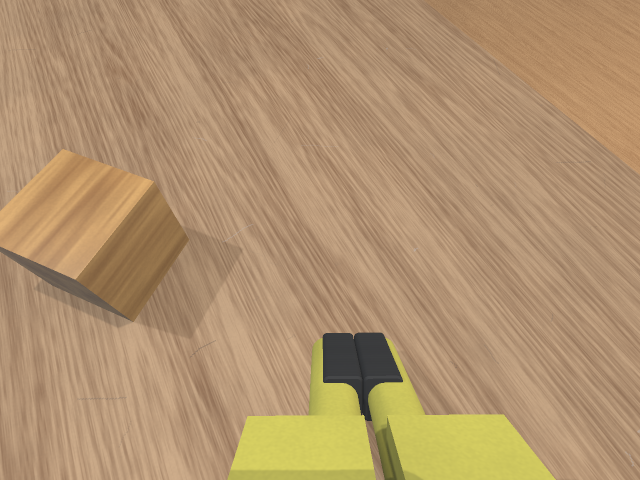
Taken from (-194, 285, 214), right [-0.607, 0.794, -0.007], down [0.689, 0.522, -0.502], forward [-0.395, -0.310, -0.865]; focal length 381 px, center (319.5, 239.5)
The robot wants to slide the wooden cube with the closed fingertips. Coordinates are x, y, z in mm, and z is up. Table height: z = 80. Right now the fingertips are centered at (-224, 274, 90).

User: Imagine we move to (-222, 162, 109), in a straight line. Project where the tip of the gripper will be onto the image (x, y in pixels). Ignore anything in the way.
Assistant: (103, 155)

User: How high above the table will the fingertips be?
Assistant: 29 mm

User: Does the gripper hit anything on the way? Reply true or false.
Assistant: true
